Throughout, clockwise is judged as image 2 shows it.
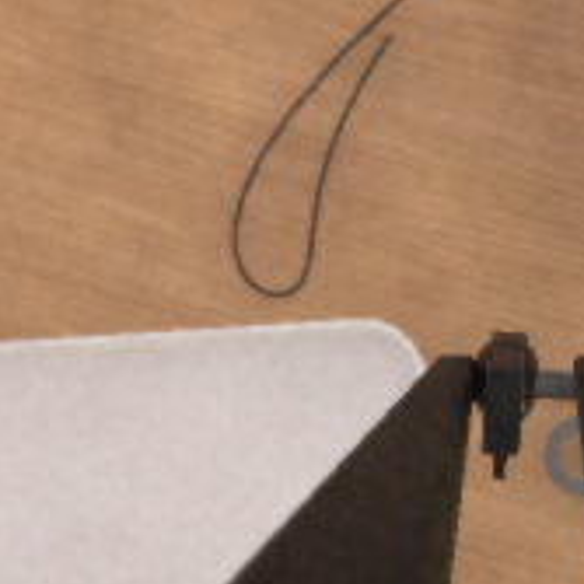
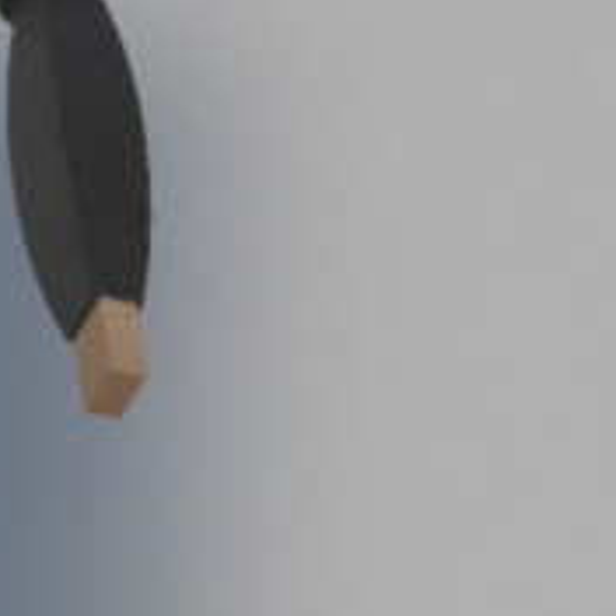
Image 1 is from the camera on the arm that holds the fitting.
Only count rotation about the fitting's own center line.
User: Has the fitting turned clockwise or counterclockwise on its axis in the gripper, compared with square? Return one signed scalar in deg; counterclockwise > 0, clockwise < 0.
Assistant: 4
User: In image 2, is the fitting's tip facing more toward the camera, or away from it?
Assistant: toward
